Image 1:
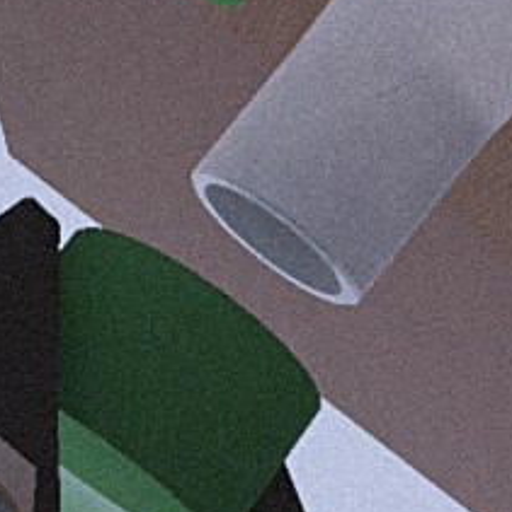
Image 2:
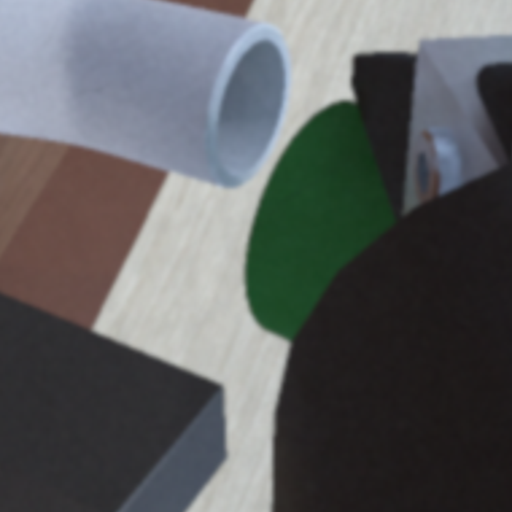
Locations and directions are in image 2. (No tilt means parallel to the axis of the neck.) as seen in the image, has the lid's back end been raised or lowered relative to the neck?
it's been lowered.
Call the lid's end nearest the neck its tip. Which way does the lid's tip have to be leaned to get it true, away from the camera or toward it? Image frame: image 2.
Toward
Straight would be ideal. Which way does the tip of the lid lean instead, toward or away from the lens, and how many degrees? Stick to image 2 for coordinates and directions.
Away from the lens, 4°
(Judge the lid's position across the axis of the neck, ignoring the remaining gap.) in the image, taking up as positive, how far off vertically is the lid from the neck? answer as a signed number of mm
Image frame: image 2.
-9.7 mm
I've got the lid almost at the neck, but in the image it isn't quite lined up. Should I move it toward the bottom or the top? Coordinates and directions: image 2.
top
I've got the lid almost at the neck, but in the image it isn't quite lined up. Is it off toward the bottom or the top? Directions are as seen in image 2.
bottom
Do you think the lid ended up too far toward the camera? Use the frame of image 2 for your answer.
Yes
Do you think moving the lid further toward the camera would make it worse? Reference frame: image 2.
Yes
